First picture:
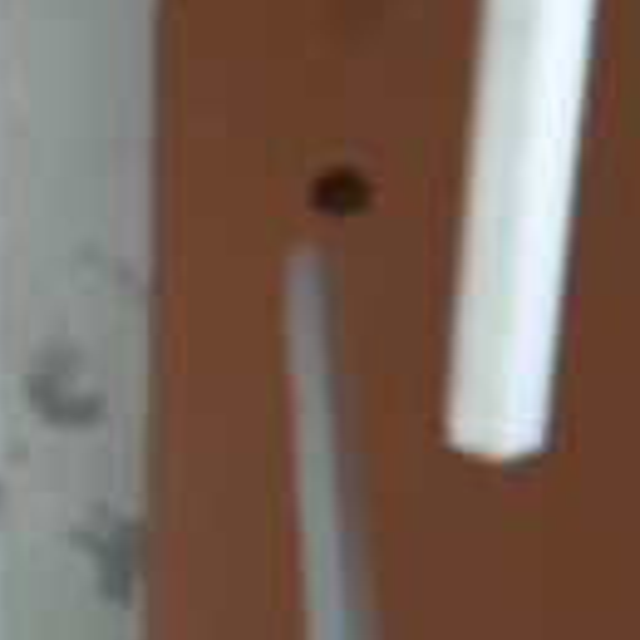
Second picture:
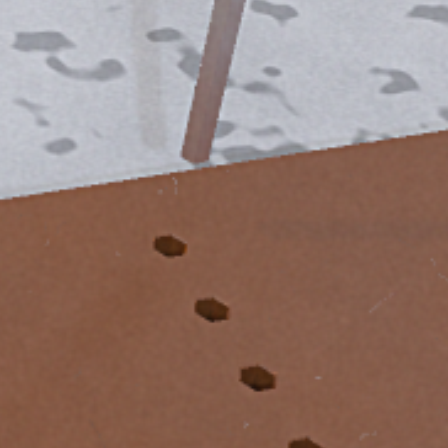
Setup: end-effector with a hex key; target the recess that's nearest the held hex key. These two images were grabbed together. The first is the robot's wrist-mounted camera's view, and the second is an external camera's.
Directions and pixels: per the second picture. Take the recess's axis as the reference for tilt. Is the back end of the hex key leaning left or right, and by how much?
Left, 2°

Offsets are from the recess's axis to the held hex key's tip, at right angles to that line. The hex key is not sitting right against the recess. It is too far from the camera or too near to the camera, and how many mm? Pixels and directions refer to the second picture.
Too far from the camera, by 2.8 mm.

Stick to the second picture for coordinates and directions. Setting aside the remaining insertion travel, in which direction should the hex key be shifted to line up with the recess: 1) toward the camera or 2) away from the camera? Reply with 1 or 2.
1

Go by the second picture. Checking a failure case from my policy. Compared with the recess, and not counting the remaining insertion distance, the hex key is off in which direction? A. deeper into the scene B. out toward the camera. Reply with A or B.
A
